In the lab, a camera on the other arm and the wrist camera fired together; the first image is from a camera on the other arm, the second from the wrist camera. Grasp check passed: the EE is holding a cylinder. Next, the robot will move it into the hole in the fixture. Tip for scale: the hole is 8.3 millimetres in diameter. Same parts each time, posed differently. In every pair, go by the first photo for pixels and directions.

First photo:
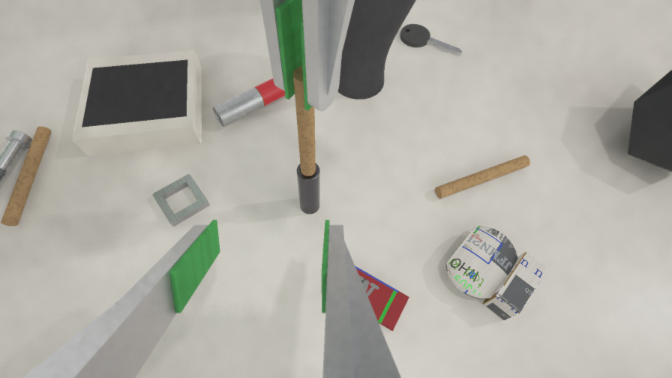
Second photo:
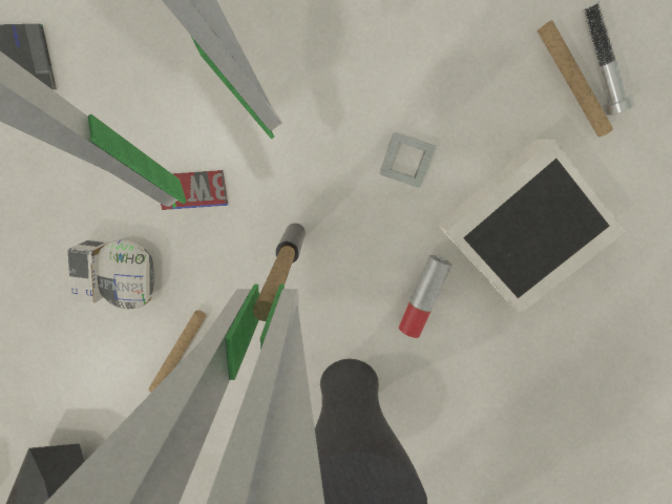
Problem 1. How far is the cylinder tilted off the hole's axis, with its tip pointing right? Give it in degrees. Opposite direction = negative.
0
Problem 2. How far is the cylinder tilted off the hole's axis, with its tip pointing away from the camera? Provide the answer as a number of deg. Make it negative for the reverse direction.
0
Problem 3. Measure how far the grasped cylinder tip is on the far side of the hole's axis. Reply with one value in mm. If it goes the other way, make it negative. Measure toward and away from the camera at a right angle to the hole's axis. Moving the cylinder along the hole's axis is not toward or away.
0.0
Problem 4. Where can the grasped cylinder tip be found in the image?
[308, 169]
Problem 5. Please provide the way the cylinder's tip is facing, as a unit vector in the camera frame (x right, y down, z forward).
[-0.04, 0.49, 0.87]
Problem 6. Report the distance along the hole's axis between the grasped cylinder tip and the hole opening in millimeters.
0.1 mm

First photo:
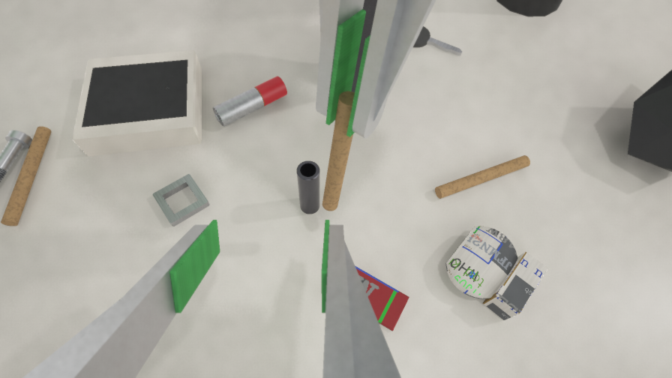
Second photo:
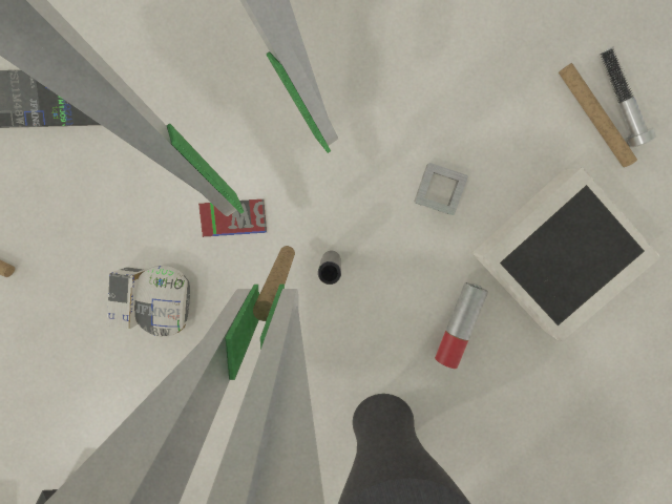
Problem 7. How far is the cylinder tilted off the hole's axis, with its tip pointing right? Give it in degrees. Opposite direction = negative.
-5
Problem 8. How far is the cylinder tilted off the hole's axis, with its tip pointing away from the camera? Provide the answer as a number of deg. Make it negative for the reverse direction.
-8
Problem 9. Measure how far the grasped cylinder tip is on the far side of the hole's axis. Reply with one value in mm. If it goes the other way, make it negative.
-20.6
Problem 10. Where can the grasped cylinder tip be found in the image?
[330, 204]
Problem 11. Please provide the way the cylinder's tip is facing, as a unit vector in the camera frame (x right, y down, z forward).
[-0.12, 0.60, 0.79]
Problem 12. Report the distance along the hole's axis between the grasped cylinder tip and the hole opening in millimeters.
1.3 mm

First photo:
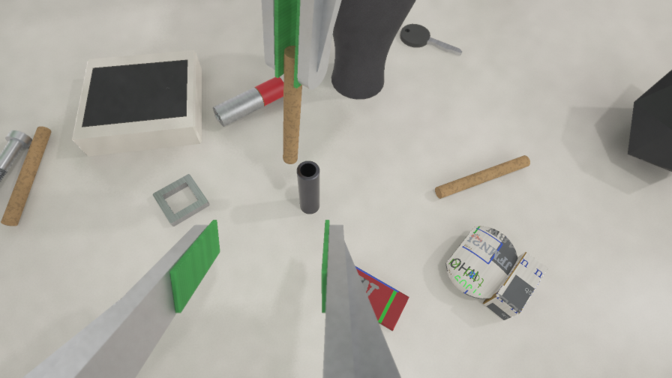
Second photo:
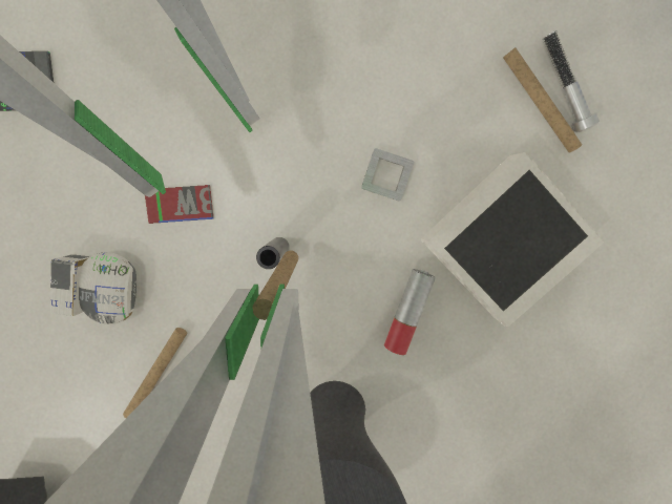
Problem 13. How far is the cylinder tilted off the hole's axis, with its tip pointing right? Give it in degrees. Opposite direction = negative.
-5
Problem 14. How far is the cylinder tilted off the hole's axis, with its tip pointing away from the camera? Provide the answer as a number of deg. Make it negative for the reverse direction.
-4
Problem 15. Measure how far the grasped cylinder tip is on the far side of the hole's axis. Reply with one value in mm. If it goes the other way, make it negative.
7.6
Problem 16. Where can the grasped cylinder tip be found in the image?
[290, 158]
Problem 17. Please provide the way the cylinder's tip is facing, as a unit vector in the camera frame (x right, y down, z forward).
[-0.12, 0.54, 0.83]
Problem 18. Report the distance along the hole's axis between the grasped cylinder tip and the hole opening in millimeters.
0.6 mm

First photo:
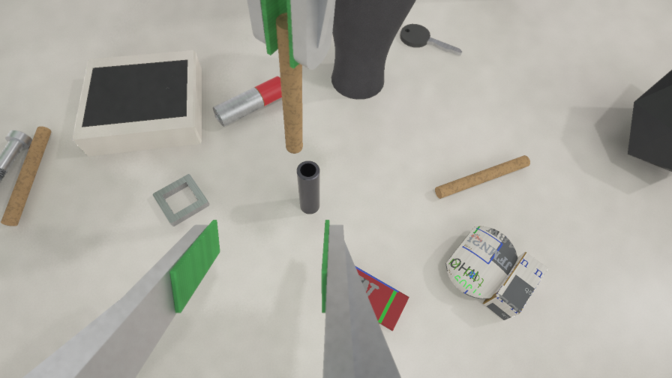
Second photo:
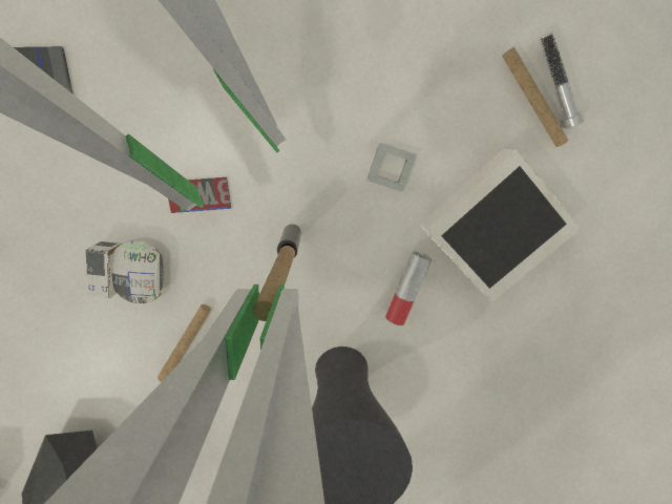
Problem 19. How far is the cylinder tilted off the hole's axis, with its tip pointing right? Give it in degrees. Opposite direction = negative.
-2
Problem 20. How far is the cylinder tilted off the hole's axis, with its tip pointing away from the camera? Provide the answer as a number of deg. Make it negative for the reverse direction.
1
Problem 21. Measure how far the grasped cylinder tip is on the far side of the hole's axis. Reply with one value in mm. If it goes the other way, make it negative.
-3.3
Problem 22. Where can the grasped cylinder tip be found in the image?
[294, 146]
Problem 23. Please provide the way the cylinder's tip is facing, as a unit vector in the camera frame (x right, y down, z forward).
[-0.07, 0.47, 0.88]
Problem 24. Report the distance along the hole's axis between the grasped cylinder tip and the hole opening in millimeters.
26.0 mm

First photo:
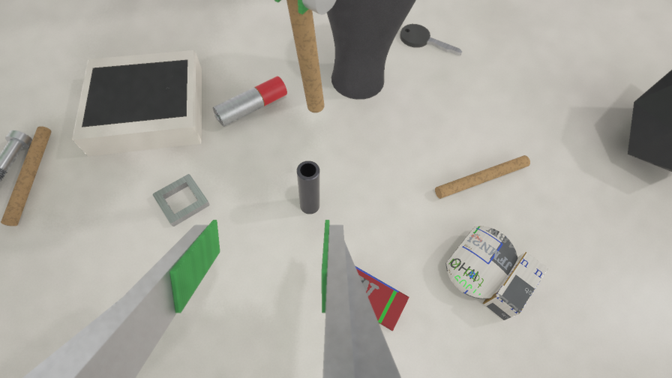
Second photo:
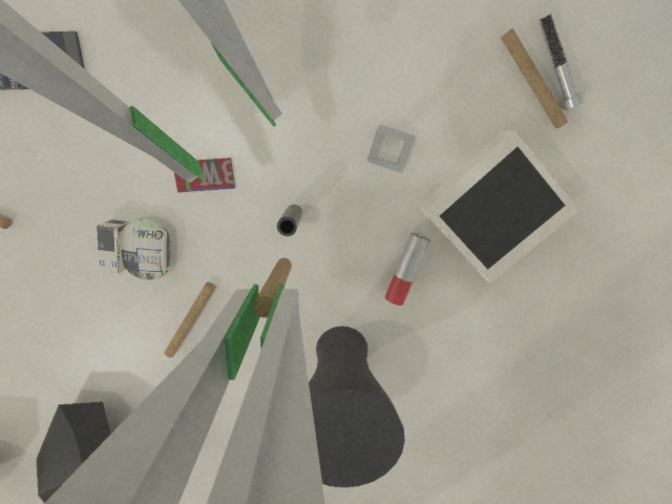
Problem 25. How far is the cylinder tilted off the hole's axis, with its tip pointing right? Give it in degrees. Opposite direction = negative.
5
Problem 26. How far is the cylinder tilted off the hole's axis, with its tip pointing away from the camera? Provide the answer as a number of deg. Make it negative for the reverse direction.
4
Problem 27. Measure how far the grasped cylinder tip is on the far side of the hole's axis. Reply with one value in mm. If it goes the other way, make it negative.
10.2
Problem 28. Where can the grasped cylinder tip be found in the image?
[315, 105]
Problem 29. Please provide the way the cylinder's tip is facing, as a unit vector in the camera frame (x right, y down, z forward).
[0.05, 0.42, 0.91]
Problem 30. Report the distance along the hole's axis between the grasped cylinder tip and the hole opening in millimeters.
37.1 mm

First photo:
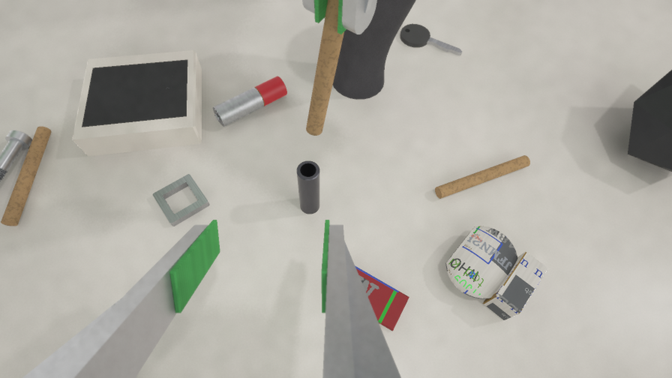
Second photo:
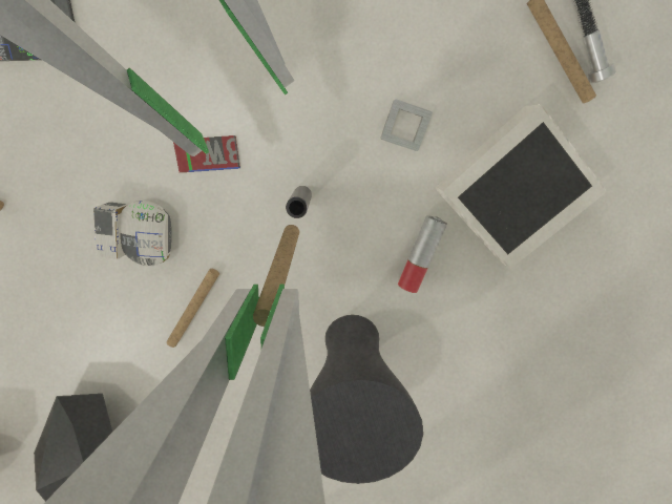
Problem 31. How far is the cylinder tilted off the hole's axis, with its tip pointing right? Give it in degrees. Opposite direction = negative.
-9
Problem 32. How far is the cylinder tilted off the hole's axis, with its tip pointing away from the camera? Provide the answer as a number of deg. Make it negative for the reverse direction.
-7
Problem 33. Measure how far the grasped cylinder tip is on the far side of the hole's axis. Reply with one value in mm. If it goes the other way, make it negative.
4.7
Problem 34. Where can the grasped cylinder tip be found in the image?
[314, 129]
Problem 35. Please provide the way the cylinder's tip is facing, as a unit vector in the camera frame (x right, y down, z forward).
[-0.18, 0.59, 0.79]
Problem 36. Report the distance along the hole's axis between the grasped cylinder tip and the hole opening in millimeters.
27.2 mm
